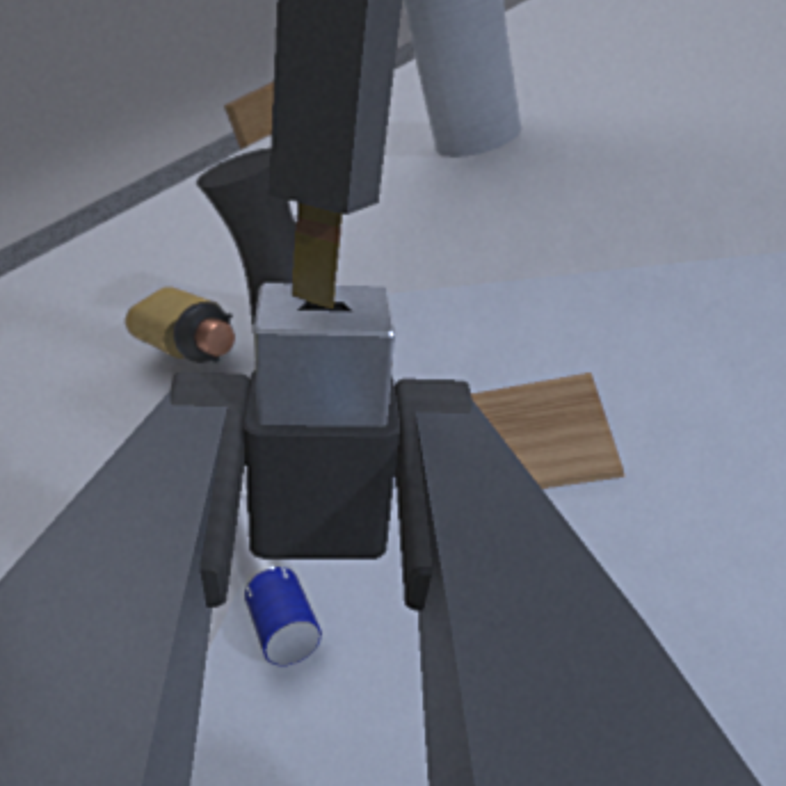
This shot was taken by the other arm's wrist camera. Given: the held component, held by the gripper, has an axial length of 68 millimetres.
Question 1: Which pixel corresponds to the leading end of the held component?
x=315, y=300
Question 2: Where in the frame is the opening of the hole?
x=324, y=306
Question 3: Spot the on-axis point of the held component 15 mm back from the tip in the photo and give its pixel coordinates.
x=327, y=162
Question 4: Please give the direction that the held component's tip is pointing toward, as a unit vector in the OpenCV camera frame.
[-0.10, 0.89, 0.45]
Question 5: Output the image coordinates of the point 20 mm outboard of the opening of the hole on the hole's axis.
x=330, y=119
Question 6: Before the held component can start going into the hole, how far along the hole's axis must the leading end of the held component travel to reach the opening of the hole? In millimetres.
0.3 mm
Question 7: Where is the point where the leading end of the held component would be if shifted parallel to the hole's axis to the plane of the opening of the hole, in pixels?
x=315, y=302
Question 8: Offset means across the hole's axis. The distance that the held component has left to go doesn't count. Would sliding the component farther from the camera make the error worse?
Yes
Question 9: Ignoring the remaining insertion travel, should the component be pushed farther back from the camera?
No.
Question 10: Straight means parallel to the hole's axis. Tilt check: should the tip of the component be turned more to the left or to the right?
right
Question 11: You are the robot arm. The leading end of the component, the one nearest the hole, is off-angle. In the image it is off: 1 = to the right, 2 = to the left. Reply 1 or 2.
2
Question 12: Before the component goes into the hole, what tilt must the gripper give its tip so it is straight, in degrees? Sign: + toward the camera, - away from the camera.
-6°
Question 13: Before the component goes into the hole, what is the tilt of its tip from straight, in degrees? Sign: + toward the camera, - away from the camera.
+6°
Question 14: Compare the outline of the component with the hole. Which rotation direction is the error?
Clockwise
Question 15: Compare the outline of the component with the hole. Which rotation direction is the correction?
Counterclockwise
